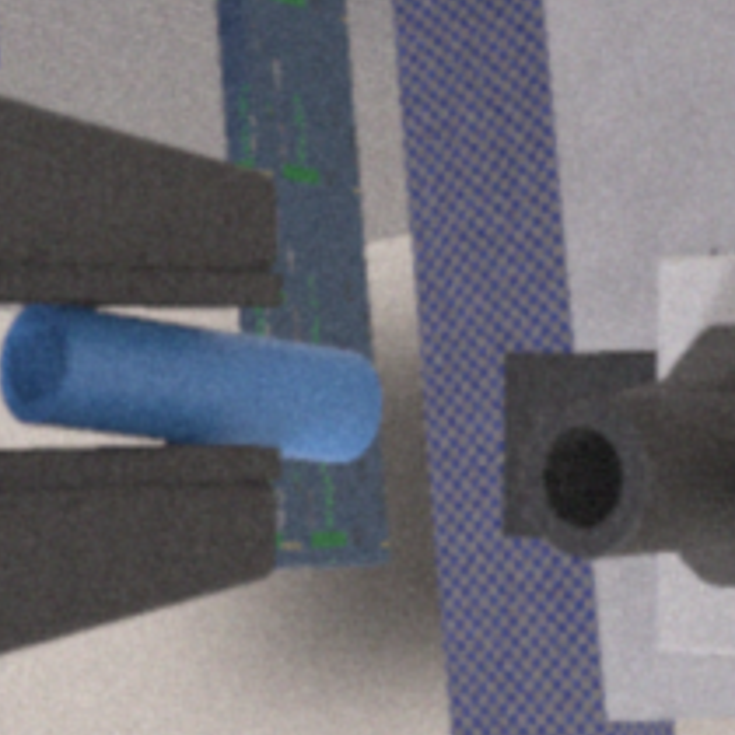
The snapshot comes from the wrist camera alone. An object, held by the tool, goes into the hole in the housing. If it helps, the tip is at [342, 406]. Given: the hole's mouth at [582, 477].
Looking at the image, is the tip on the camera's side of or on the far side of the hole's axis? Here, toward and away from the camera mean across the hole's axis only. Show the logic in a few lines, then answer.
Tip at [342, 406], hole at [582, 477]
Gap along the axis ≈ 29.5 mm
Pushed straight in, it lands at [612, 403]
Its miss has a component of 32.3 px towards the camera
Scale that way ≈ 10.19 px/mm
Offset = 32.3 / 10.19 = 3.2 mm
=> Camera's side

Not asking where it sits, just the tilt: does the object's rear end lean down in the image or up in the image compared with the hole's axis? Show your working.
Tip at [342, 406]
20 mm back along its center line: [108, 373]
If it were straight, that would be at [113, 409]
The difference has a component of 36.9 px up in the image
At about 16.17 px/mm, that's 36.9 / 16.17 = 2.3 mm
Its rear end leans asin(2.3 / 20) = 7° that way, so its tip points down in the image
=> Up

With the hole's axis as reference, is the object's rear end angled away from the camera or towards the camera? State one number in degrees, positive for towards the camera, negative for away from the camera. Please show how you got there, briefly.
If it were straight, the object would be seen about 45° from end-on
It's seen about 47° from end-on
Its rear end leans 47 - 45 = 2° away from the camera, so its tip points towards the camera
=> -2

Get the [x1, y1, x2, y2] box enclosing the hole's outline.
[543, 427, 623, 528]

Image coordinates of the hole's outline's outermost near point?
[623, 476]

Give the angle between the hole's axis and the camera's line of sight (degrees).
39

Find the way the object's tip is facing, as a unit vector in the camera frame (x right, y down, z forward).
[0.75, 0.09, 0.66]
